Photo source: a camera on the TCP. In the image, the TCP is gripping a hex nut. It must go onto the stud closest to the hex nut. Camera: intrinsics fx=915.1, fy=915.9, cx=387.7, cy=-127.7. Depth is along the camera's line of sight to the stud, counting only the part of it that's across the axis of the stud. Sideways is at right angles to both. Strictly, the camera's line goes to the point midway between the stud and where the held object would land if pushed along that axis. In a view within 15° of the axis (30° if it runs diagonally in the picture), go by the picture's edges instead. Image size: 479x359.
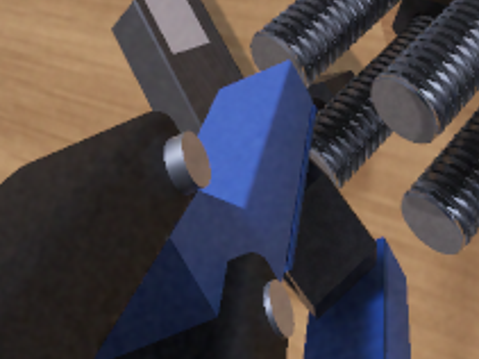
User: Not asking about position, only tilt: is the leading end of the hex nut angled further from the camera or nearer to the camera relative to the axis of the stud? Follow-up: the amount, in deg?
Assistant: 18° nearer
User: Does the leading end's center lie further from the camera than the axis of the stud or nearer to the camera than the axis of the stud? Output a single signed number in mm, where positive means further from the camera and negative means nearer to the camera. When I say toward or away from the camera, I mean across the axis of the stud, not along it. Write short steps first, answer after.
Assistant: Leading end at [328, 195], stud at [402, 111]
Gap along the axis ≈ 15.3 mm
Pushed straight on, it lands at [398, 120]
Its miss has a component of 9.0 px further from the camera
Scale that way ≈ 3.84 px/mm
Offset = 9.0 / 3.84 = 2.3 mm
=> 2.3
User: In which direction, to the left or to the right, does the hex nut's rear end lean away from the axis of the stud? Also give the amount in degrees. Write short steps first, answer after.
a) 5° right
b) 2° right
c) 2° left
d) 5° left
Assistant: Leading end at [328, 195]
10 mm back along its center line: [267, 251]
If it were straight, that would be at [276, 252]
The difference has a component of 7.0 px to the left
At about 8.25 px/mm, that's 7.0 / 8.25 = 0.8 mm
Its rear end leans asin(0.8 / 10) = 5° that way, so its leading end points to the right
=> d
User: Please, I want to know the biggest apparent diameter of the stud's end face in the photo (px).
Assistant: 84
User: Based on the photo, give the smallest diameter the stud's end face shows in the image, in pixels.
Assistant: 44
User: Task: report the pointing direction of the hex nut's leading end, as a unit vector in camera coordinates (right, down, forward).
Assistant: [0.74, -0.55, 0.39]
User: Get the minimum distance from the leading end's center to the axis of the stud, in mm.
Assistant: 2.4
